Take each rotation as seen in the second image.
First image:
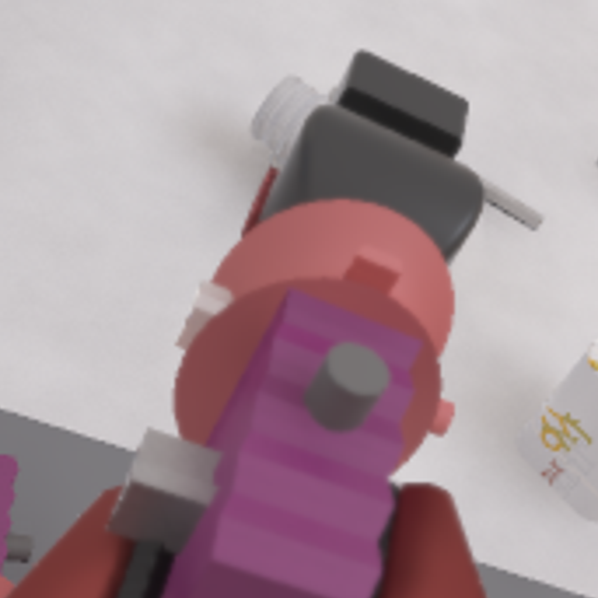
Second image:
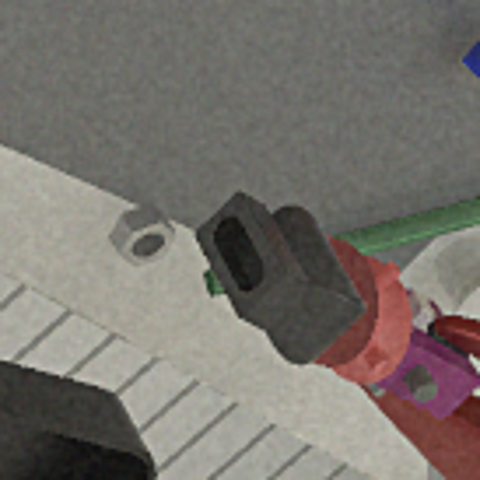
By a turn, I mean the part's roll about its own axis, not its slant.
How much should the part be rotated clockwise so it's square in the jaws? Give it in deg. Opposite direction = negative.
30.6
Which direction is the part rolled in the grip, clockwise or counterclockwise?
counterclockwise
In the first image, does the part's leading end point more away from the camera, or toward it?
away
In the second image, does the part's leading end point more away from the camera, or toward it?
toward
